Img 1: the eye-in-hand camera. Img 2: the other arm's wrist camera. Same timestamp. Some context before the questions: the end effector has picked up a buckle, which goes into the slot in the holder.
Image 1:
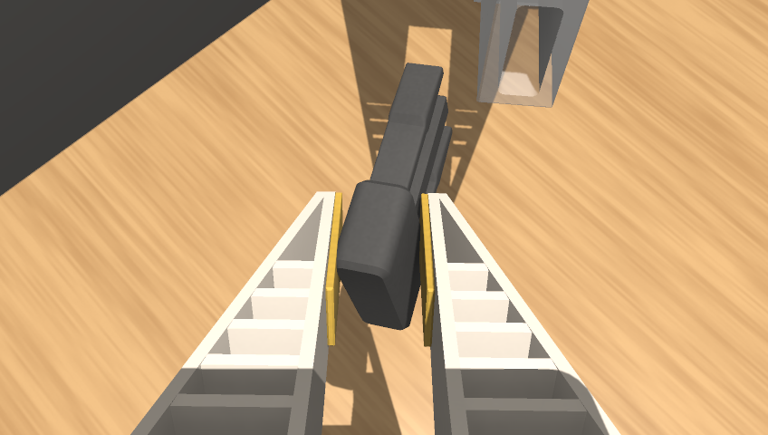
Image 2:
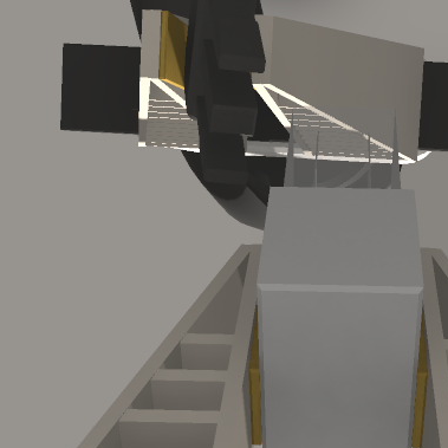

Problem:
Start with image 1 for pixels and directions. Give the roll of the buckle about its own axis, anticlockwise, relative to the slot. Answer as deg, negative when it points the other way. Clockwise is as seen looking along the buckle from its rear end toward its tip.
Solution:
9.7
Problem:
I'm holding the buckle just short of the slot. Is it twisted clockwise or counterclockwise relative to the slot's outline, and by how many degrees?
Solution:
Counterclockwise, 9.7 degrees.
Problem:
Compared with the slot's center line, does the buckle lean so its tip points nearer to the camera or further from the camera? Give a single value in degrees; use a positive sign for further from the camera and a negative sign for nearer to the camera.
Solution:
-0.9
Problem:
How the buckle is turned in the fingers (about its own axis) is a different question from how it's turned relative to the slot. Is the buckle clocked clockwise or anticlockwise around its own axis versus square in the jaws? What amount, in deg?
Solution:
10.0° anticlockwise
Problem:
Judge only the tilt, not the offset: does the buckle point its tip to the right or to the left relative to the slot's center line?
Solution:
Right
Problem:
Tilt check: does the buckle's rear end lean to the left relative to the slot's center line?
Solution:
Yes
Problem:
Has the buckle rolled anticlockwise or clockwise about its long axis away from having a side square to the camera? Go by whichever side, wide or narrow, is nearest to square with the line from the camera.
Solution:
Anticlockwise
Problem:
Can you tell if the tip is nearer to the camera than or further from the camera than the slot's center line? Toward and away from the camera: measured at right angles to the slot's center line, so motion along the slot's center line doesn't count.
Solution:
Further
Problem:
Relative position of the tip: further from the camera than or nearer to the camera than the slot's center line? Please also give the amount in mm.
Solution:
9.9 mm further
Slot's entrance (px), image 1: (528, 54)
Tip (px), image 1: (430, 99)
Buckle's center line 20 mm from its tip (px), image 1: (404, 188)
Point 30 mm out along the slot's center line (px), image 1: (527, 198)
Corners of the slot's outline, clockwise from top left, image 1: (517, 4), (565, 8), (537, 97), (496, 93)
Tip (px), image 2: (233, 122)
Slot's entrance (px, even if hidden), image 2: (342, 200)
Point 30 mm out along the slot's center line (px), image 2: (343, 118)
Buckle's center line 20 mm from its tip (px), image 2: (224, 68)
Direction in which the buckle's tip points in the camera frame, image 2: [0.16, 0.59, -0.79]
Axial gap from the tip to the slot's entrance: 3.6 mm
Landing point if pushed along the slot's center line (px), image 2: (231, 132)
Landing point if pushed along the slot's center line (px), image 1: (431, 85)
